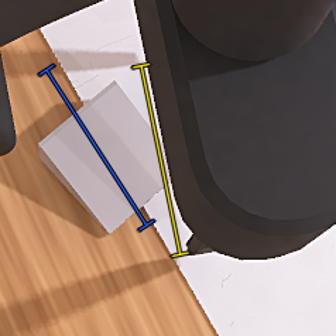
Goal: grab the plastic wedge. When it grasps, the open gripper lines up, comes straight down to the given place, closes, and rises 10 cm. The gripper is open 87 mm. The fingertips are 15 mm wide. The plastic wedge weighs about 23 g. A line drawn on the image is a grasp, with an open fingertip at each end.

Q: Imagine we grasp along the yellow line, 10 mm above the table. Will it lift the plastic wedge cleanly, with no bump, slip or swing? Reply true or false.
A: false
